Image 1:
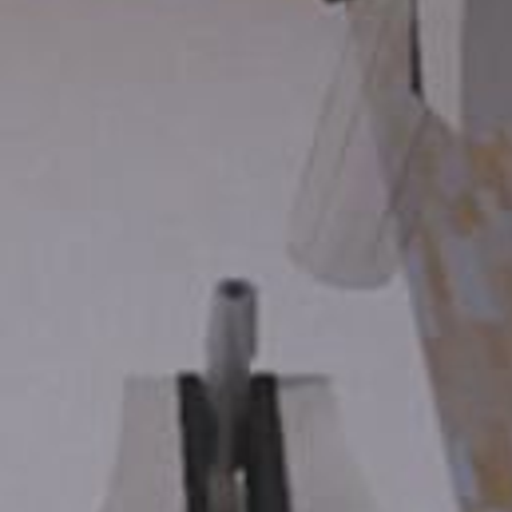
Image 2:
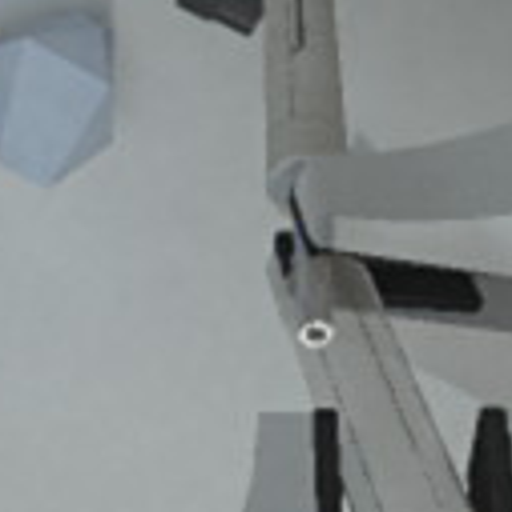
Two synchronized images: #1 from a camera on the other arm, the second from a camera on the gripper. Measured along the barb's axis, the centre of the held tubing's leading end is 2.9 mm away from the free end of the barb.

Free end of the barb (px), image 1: (235, 290)
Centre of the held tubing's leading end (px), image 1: (342, 247)
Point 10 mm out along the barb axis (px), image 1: (245, 189)
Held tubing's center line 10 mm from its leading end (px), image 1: (375, 157)
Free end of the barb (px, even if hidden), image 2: (315, 334)
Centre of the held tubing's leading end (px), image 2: (323, 290)
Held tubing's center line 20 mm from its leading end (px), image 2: (374, 418)
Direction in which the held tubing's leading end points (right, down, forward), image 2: [-0.20, -0.63, 0.75]
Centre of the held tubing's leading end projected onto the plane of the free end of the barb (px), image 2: (322, 272)
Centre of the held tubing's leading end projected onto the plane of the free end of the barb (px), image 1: (337, 275)

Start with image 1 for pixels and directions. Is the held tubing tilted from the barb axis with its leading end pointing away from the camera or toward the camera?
Away

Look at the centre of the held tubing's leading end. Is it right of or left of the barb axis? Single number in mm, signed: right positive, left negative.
8.2

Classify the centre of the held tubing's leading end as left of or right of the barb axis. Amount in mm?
8.2 mm right

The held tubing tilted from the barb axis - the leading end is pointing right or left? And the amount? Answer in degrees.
7.4° left

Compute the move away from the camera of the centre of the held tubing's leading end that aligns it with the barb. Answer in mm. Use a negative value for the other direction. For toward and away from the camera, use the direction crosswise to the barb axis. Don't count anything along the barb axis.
-3.6

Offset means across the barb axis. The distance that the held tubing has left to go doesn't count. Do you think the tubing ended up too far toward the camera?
No

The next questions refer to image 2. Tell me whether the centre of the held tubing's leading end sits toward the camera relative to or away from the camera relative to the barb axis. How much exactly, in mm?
8.8 mm toward

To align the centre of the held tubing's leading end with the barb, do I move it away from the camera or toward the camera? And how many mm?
8.8 mm away
